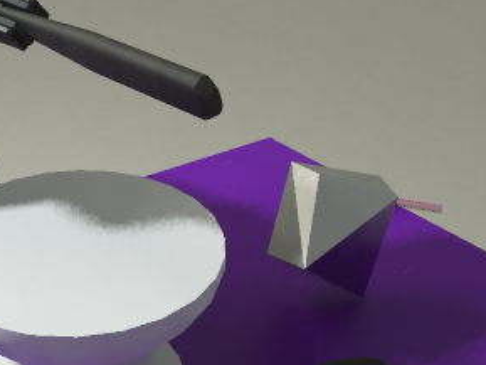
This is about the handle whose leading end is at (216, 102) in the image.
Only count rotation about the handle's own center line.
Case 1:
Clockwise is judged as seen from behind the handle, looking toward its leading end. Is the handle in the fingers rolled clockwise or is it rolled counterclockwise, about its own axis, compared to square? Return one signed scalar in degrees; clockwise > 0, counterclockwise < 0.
-17.4

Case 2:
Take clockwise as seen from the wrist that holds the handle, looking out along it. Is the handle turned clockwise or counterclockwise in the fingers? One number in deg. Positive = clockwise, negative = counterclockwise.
-17.4
